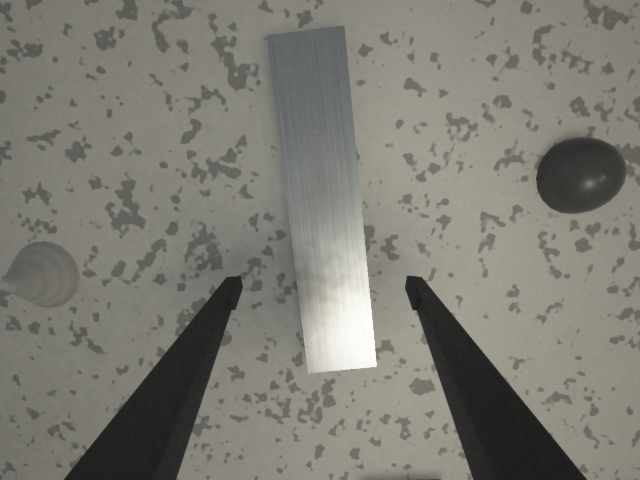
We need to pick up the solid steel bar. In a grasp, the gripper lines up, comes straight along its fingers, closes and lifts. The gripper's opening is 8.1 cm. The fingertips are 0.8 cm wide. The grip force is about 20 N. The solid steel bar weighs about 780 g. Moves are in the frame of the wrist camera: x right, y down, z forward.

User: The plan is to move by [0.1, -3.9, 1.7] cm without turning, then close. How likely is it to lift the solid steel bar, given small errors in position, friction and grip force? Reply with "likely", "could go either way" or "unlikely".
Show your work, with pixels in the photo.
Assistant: Open fingertips: [250, 206] and [398, 205]
Their height above the table: 0.7 cm
Way in: clear.
The fingers overlap it by 1.1 cm from their tips.
Width at the pads: 3.9 cm
Once gripped, the pads press on it about 5° from head-on.
Weight: about 780 g
Center of mass: [324, 210]
The pads can hold that.
Answer: likely
